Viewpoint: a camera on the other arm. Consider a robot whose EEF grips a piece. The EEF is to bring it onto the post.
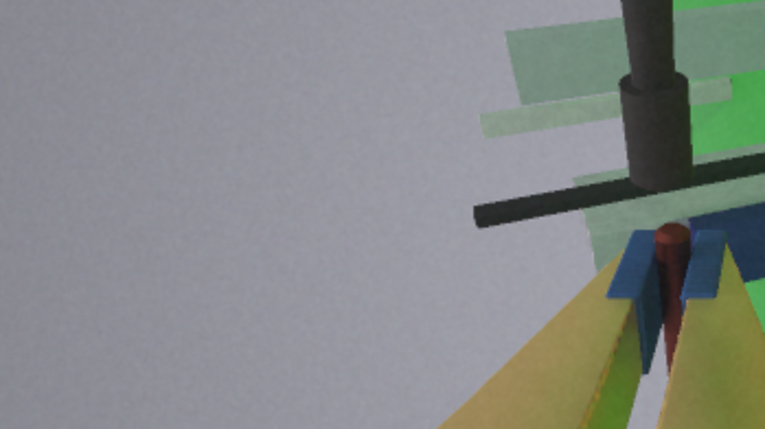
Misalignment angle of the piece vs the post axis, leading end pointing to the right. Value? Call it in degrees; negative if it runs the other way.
0.0

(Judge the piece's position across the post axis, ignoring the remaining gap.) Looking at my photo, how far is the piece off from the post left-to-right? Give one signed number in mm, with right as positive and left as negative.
-1.0 mm

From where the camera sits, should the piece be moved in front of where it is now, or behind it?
in front

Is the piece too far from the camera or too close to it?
Too far from the camera, by 1.9 mm.
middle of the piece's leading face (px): x=661, y=175
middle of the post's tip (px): x=672, y=228
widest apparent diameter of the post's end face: 24 px
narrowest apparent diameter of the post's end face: 13 px
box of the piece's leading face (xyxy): [629, 159, 693, 192]
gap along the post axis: 10.3 mm
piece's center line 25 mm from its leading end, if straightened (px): x=649, y=36
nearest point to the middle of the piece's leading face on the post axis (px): x=668, y=180
